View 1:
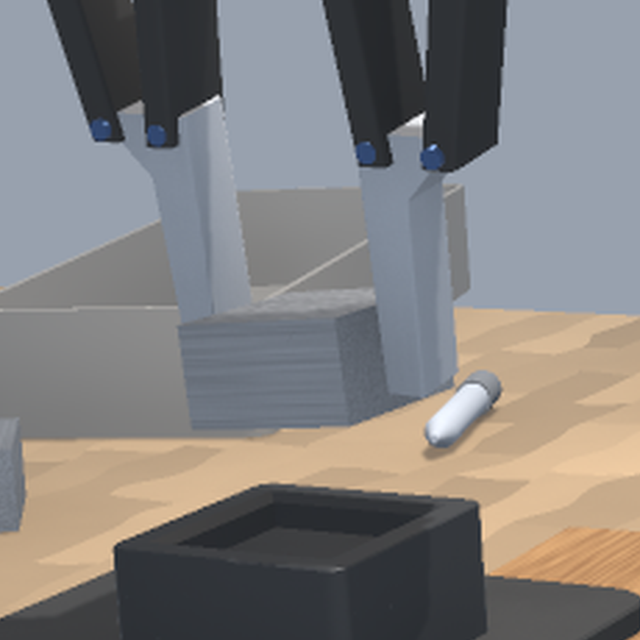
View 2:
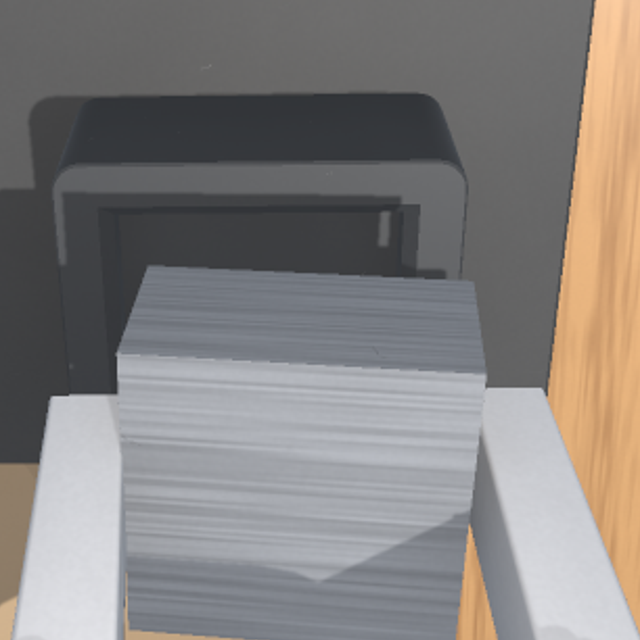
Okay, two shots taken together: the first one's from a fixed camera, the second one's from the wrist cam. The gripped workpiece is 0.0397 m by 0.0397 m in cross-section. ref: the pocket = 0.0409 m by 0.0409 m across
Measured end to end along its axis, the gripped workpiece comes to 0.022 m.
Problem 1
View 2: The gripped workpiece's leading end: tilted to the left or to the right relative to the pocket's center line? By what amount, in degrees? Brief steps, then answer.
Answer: Leading end at (303, 409)
20 mm back along its center line: (294, 502)
If it were straight, that would be at (308, 503)
The difference has a component of 14.0 px to the left
At about 8.65 px/mm, that's 14.0 / 8.65 = 1.6 mm
Its rear end leans asin(1.6 / 20) = 5° that way, so its leading end points to the right
=> right, 5 degrees
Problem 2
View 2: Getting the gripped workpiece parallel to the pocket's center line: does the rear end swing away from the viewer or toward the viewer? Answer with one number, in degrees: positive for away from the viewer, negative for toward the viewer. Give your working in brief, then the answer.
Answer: If it were straight, the gripped workpiece would be seen about 33° from end-on
It's seen about 33° from end-on
Its rear end leans 33 - 33 = 0°
=> 0
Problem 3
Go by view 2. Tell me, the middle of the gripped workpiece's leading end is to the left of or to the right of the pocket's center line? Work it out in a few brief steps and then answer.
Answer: Leading end at (303, 409), pocket at (258, 345)
Gap along the axis ≈ 23.9 mm
Pushed straight in, it lands at (298, 320)
Its miss has a component of 40.5 px to the right
Scale that way ≈ 6.84 px/mm
Offset = 40.5 / 6.84 = 5.9 mm
=> right
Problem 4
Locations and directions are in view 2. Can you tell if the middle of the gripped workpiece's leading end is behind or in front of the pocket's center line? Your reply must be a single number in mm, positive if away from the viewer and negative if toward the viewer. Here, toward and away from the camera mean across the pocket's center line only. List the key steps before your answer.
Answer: View 2: leading end at (303, 409), pocket at (258, 345)
View 1: leading end at (324, 408), pocket at (298, 523)
Let g be the gap along the axis, d the offset away from view 2's camera, and s the offset to the right in view 2
s ≈ 5.9 mm
In view 2 it looks 8.4 mm out along the axis: 0.5 g + 0.87 d - 0.03 s = 8.4
In view 1 it looks 23.2 mm out along the axis: 0.97 g - 0.2 d - 0.14 s = 23.2
Solving: g = 24.0 mm, d = -3.9 mm
=> -3.9
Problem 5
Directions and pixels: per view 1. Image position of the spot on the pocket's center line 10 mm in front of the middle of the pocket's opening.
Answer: (295, 476)
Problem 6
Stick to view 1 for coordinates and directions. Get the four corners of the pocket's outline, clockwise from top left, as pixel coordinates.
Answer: (161, 540), (273, 493), (432, 506), (326, 556)
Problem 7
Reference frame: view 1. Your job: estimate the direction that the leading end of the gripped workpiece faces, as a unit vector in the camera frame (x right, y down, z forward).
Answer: [0.13, 0.99, 0.08]
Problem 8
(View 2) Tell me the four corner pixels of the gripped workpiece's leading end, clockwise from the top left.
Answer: (148, 265), (473, 281), (445, 542), (155, 521)
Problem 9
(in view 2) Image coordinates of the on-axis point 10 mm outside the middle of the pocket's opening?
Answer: (258, 380)
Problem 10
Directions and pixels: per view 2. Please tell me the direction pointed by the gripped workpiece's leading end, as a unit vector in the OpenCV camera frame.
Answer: [0.13, -0.48, 0.87]
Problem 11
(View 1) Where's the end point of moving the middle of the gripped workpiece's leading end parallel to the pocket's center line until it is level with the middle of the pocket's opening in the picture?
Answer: (332, 520)
